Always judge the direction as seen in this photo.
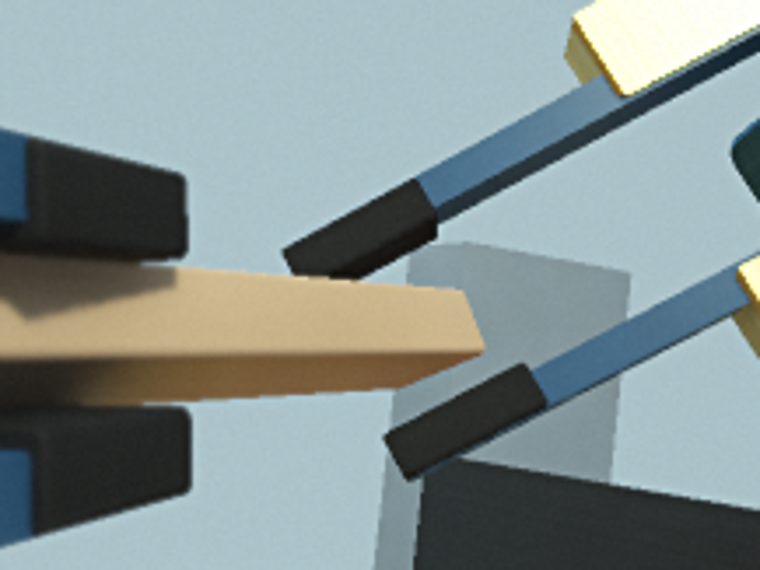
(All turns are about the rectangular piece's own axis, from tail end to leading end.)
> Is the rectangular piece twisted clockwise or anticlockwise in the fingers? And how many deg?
21° anticlockwise

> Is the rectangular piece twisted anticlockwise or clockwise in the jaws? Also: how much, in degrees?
21° anticlockwise
